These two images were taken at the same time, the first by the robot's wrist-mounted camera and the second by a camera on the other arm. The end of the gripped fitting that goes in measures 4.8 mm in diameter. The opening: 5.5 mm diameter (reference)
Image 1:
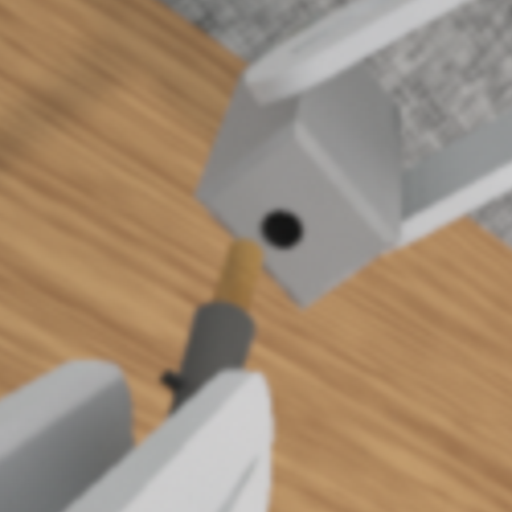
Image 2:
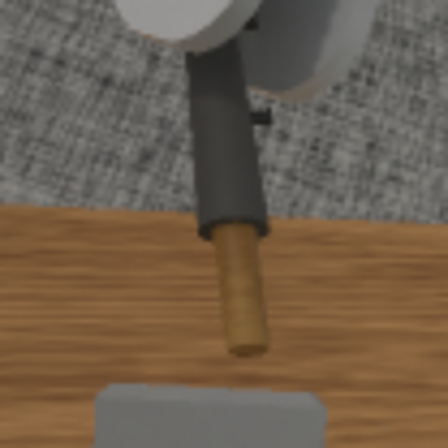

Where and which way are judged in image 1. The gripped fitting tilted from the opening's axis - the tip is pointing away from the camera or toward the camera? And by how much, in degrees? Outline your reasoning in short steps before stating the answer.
If it were straight, the gripped fitting would be seen about 26° from end-on
It's seen about 43° from end-on
Its tail end leans 43 - 26 = 17° away from the camera, so its tip points toward the camera
=> toward, 17 deg
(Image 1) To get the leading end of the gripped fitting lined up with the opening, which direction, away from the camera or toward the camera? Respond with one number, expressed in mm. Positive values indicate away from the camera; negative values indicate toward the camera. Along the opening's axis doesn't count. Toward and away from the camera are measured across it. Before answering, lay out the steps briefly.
Image 1: tip at x=246, y=251, opening at x=282, y=229
Image 2: tip at x=248, y=350, opening at x=228, y=388
Let g be the gap along the axis, d the offset away from image 1's camera, and s the offset to the right in image 1
s ≈ -3.9 mm
In image 1 it looks 3.9 mm out along the axis: 0.41 g + 0.91 d + 0.03 s = 3.9
In image 2 it looks 4.3 mm out along the axis: 1.0 g = 4.3
Solving: g = 4.3 mm, d = 2.5 mm
=> -2.5
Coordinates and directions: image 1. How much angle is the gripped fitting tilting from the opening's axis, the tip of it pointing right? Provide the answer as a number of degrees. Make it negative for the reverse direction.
+2
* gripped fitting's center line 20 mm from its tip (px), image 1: x=214, y=358
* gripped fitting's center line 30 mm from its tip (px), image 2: x=218, y=98
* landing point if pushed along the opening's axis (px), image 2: x=248, y=389
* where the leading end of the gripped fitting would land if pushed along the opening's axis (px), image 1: x=249, y=238
